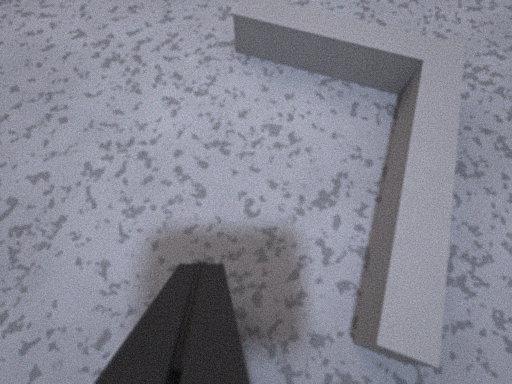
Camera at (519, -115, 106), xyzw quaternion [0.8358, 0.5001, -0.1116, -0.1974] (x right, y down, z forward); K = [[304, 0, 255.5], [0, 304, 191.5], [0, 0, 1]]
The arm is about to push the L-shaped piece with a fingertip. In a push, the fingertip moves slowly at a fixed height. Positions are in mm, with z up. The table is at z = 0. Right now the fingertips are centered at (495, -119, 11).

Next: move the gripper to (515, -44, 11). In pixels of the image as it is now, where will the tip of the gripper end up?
(431, 218)

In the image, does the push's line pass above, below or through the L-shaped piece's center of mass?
Below it

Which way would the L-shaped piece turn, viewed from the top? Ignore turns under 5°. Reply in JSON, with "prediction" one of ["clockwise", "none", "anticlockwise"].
{"prediction": "anticlockwise"}

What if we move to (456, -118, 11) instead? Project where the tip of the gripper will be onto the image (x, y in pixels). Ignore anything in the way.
(163, 173)

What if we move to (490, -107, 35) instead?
(225, 213)
